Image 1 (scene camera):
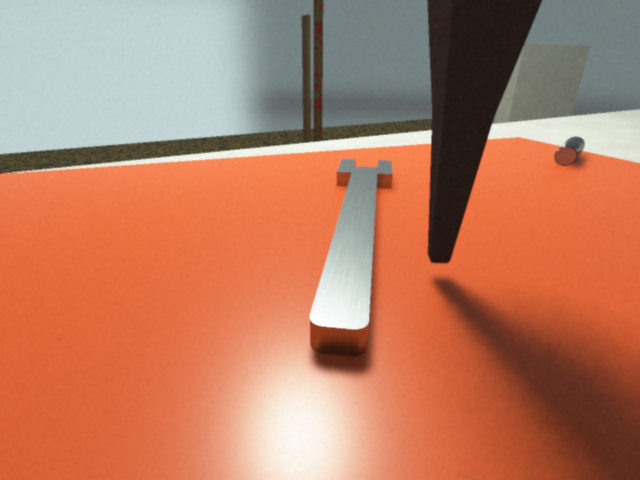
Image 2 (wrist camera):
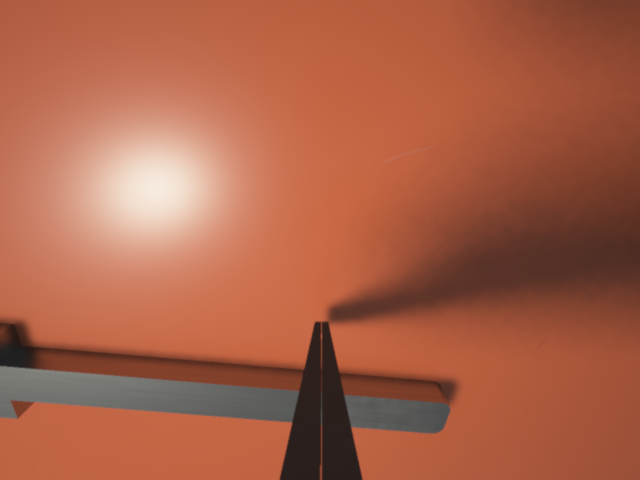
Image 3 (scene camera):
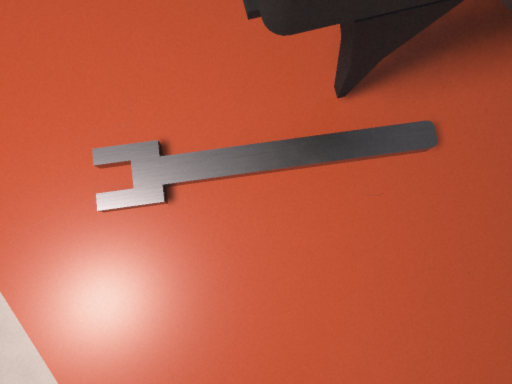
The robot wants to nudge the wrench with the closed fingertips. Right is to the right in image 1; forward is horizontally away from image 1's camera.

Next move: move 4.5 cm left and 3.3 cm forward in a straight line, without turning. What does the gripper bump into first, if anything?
The wrench
